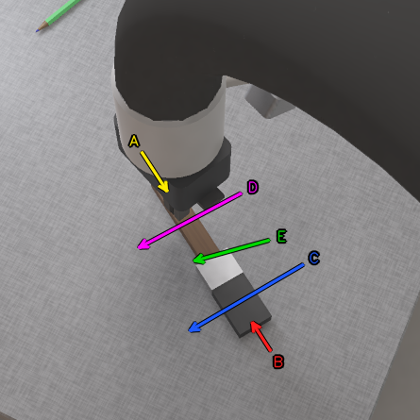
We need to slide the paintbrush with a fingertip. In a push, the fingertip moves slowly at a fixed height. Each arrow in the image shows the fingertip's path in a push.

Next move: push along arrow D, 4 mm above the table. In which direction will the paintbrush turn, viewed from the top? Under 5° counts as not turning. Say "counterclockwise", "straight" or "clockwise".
counterclockwise
